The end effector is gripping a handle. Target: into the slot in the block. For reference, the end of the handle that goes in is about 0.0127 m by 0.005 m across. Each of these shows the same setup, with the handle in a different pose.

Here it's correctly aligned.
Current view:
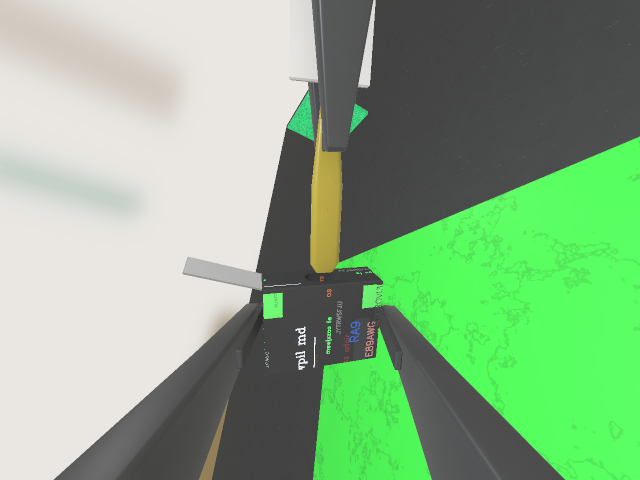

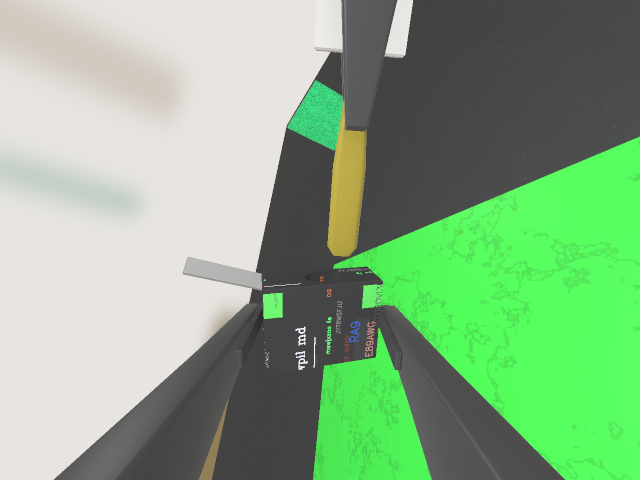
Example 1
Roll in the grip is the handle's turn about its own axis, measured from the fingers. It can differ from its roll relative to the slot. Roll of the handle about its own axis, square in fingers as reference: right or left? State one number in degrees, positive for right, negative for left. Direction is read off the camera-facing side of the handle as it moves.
4

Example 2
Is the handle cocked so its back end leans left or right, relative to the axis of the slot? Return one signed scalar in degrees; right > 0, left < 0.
2
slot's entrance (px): (324, 276)

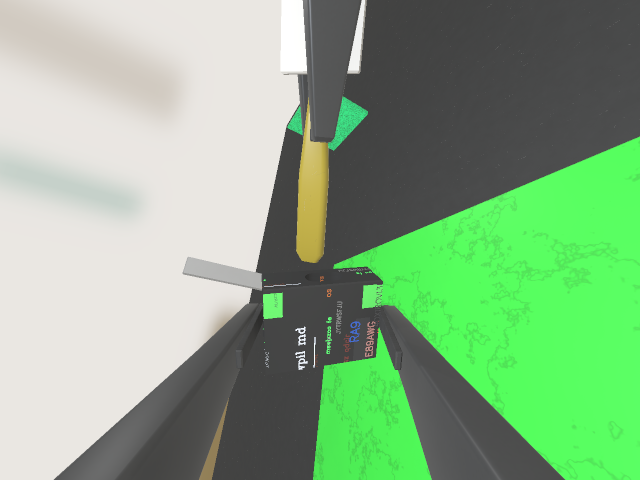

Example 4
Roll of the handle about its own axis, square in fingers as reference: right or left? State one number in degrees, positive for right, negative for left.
-32

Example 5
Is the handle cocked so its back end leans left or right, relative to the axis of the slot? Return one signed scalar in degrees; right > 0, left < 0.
2
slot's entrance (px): (324, 276)

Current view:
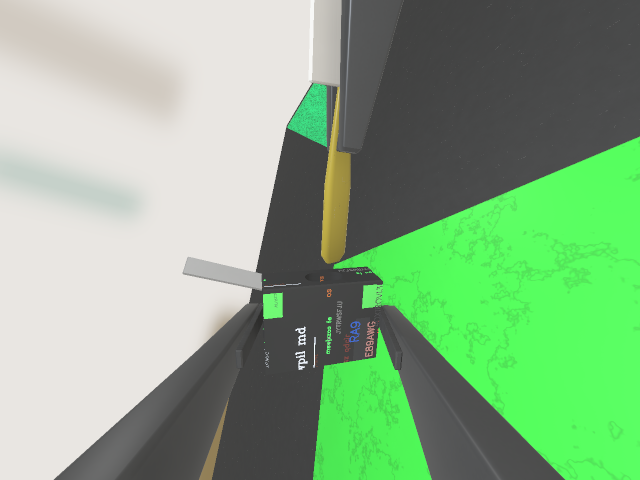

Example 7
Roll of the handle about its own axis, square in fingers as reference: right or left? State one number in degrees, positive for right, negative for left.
19

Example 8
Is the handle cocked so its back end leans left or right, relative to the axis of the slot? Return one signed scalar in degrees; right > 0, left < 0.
1
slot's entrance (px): (324, 276)

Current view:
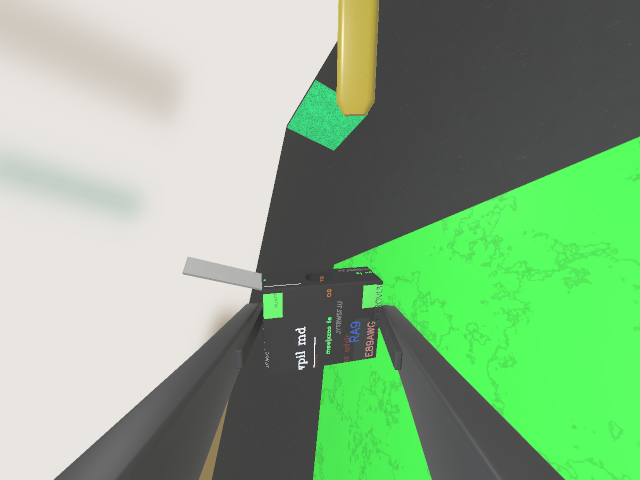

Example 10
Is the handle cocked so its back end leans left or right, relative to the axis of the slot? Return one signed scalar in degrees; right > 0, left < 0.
-1
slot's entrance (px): (324, 276)

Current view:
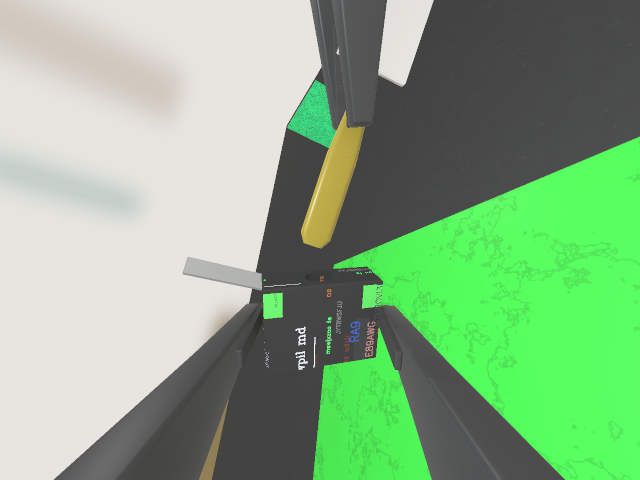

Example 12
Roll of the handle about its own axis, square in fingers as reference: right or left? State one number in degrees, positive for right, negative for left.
-7

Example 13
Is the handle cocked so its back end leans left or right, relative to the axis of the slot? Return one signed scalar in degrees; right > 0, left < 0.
17
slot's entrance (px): (324, 276)

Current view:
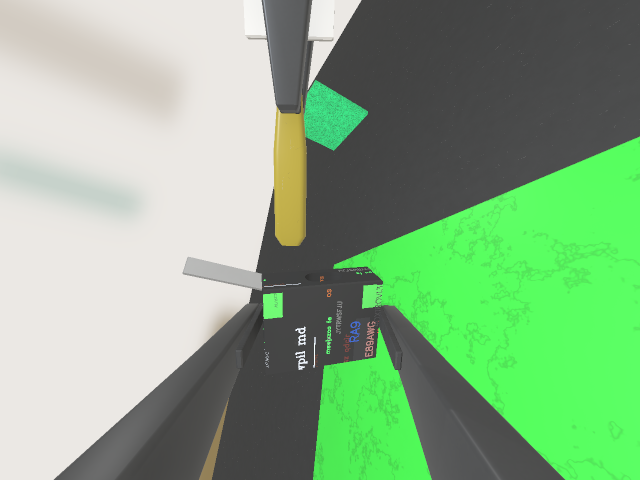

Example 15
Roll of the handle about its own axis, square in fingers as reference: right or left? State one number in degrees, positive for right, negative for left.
0

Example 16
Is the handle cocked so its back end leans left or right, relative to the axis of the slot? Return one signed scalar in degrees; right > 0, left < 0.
0
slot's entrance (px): (324, 276)

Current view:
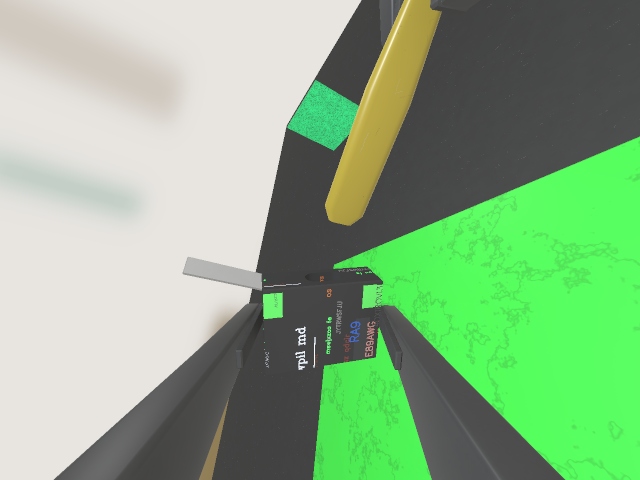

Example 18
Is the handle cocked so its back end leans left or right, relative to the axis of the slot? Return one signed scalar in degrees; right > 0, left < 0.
17
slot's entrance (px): (324, 276)
